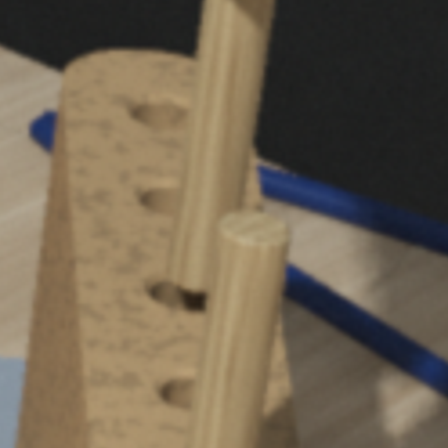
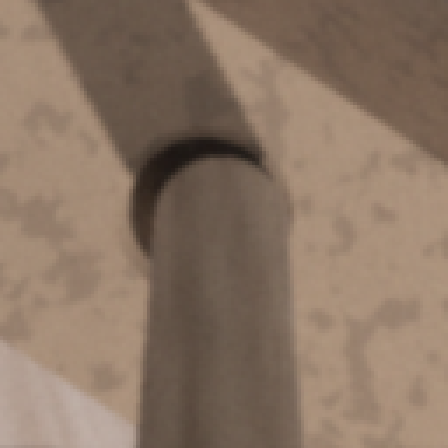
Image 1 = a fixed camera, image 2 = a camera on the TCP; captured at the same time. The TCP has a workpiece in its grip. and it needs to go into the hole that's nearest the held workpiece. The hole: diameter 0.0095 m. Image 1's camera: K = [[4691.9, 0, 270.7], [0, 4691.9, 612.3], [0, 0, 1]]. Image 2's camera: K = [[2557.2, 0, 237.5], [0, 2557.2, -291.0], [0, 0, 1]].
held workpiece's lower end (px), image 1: (198, 279)
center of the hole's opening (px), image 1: (188, 290)
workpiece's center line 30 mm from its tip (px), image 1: (231, 55)
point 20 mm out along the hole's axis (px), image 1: (210, 144)
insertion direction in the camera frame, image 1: [-0.14, 0.85, 0.51]
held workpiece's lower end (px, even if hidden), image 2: (221, 219)
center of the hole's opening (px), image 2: (203, 213)
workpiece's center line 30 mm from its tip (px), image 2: (220, 416)
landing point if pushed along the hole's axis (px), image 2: (221, 208)
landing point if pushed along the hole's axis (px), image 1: (196, 294)
